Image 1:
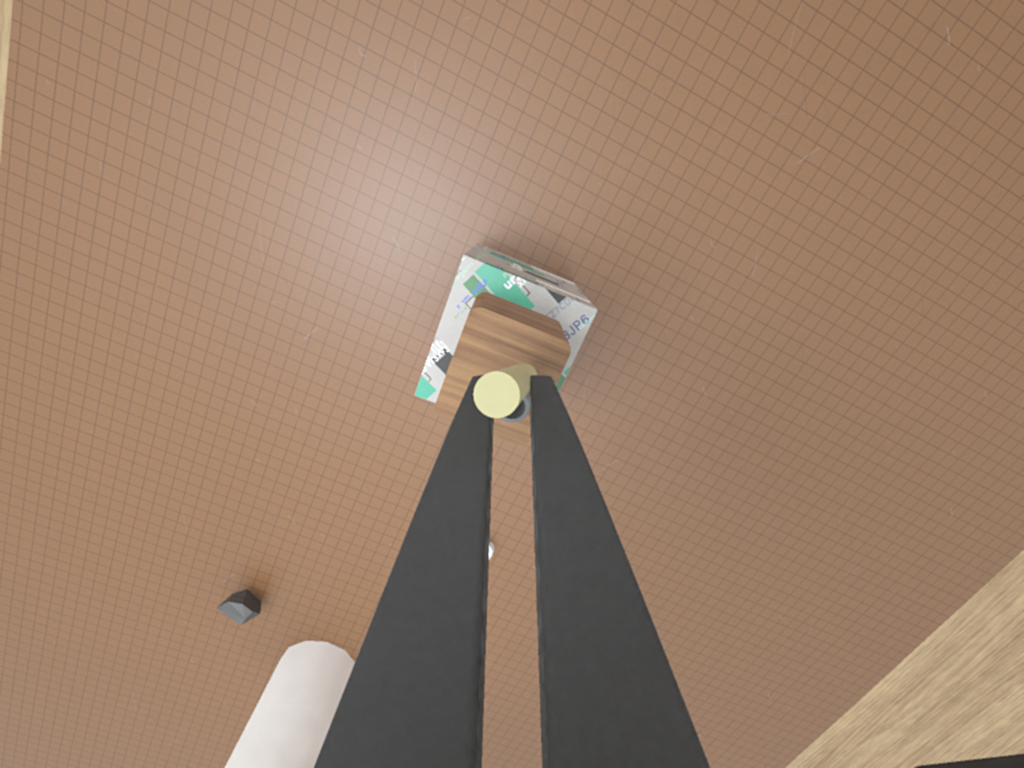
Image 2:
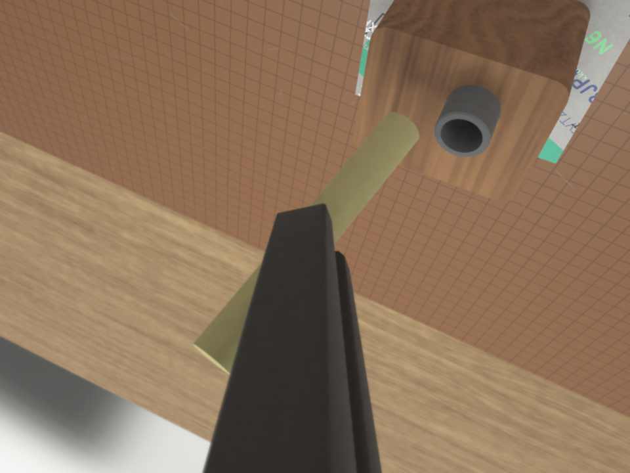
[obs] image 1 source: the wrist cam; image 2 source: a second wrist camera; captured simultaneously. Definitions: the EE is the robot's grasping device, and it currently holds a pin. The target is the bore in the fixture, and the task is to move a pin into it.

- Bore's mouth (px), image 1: (512, 407)
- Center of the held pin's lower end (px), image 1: (523, 376)
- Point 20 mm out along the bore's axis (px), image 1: (512, 430)
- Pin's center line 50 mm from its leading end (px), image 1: (507, 387)
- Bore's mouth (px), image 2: (461, 136)
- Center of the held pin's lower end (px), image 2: (401, 127)
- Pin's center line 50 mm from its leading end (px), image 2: (273, 283)
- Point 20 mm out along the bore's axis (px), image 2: (437, 193)
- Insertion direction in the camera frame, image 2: [0.40, -0.73, 0.56]
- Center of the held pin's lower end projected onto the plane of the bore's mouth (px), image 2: (405, 120)
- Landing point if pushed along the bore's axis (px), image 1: (523, 374)

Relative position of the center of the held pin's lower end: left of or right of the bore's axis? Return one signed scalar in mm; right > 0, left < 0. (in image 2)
-13.8

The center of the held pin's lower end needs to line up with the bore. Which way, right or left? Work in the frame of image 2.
Right

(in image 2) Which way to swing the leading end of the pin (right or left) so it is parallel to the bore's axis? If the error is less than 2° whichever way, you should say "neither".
Left

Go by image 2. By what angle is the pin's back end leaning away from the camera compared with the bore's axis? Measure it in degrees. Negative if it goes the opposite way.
13

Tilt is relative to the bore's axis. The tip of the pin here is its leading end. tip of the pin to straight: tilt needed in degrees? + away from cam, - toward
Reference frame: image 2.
+13°

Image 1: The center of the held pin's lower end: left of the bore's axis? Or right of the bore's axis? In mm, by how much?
Right, 4.7 mm

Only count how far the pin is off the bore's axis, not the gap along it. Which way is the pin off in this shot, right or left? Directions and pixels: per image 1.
It's off to the right.
